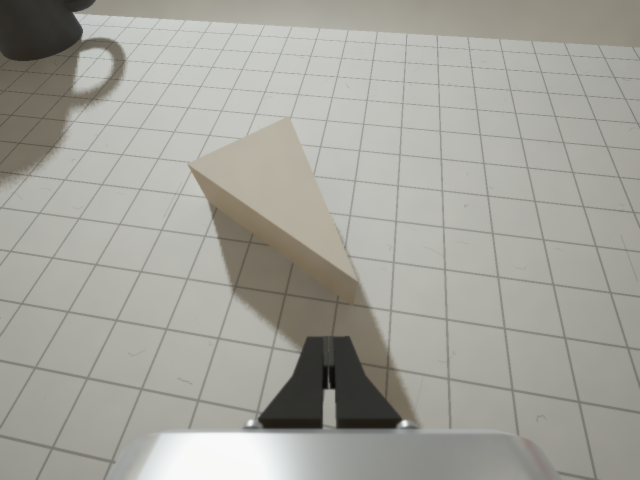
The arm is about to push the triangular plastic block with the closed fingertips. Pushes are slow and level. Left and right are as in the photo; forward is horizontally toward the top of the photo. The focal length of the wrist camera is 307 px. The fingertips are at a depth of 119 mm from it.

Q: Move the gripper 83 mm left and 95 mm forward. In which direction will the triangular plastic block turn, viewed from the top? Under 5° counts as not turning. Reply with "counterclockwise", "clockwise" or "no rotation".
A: no rotation

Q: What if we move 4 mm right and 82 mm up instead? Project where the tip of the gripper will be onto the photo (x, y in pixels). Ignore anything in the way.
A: (353, 241)
